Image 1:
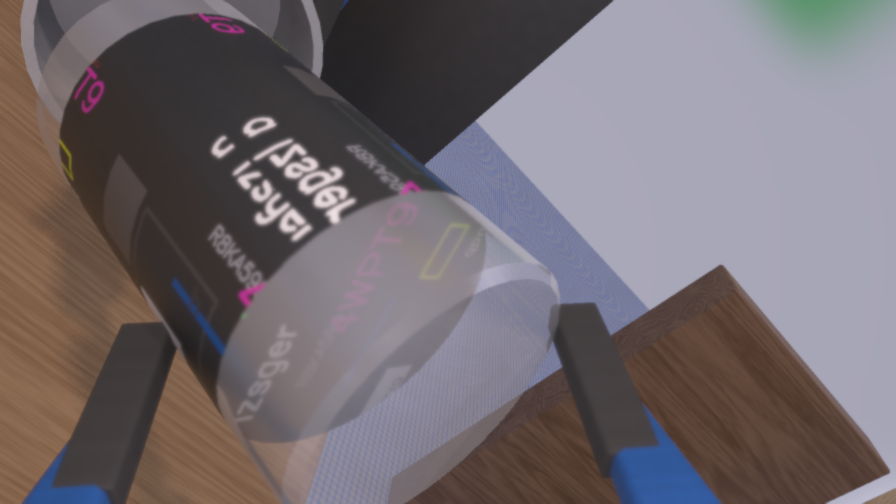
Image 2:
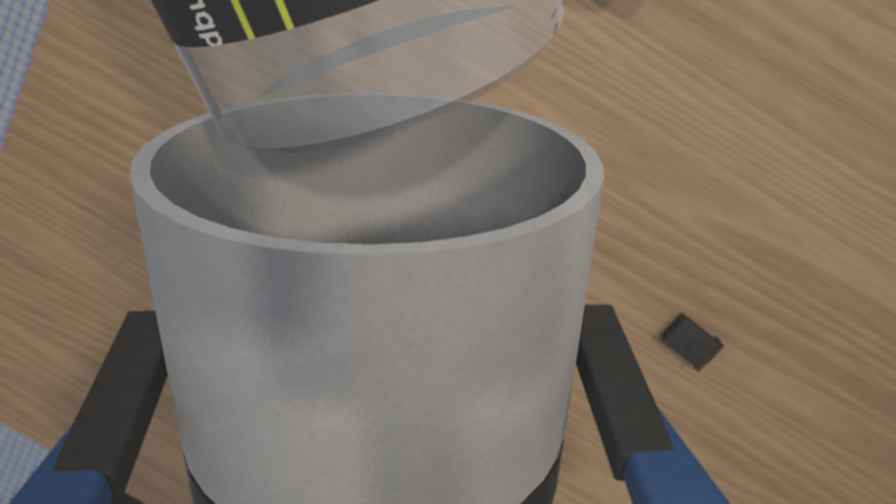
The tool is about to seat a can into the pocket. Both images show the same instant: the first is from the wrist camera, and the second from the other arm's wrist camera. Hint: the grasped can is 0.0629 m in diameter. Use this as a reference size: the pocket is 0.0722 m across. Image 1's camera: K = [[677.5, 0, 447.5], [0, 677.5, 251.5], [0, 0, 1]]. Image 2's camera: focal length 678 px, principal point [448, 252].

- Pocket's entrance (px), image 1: [184, 56]
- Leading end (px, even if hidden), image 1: [164, 101]
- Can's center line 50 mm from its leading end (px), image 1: [255, 201]
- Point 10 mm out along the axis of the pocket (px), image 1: [188, 71]
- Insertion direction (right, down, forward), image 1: [-0.37, -0.59, 0.72]
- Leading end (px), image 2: [390, 70]
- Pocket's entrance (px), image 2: [375, 149]
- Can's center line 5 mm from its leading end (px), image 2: [381, 43]
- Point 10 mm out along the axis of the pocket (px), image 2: [374, 92]
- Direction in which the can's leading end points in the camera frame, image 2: [0.29, 0.80, 0.53]
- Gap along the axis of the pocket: 11.4 mm
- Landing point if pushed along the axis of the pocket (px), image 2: [390, 132]
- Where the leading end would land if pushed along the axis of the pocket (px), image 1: [161, 83]

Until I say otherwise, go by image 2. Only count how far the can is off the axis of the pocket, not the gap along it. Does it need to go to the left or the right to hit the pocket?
left

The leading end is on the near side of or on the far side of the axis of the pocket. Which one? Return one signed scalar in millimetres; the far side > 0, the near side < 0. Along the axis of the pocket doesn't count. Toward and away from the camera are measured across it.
9.9

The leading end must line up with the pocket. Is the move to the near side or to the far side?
Near side

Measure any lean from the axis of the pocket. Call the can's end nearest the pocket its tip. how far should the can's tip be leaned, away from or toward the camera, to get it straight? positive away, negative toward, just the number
-4°

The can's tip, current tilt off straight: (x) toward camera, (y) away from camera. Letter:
y

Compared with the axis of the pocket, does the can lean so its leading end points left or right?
Right

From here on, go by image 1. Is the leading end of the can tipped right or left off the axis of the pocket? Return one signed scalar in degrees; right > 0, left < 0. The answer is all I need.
-19

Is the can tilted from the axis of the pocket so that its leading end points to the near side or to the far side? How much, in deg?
Near side, 6 deg

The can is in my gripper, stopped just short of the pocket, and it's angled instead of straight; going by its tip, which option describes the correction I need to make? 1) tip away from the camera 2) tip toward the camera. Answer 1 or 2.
1

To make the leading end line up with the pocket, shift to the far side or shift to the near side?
Near side

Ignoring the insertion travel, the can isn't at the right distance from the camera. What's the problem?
It's too far from the camera.
